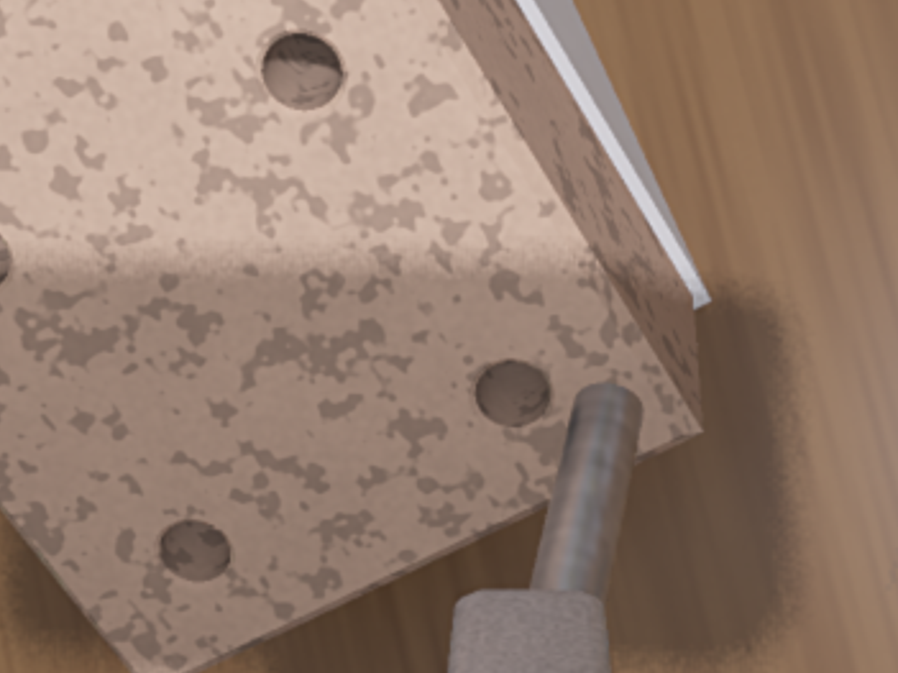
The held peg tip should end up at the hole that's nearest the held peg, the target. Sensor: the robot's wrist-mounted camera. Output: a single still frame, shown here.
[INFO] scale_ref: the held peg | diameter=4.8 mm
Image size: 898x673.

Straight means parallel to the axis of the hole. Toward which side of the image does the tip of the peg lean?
Right

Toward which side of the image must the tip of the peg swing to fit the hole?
Left

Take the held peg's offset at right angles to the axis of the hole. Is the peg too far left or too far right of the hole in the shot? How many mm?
Right, 6.5 mm

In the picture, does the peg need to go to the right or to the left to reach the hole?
It needs to go to the left.

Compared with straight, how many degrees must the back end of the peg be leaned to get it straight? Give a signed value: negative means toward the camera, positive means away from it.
-18°

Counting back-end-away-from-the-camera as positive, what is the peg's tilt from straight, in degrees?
18 degrees
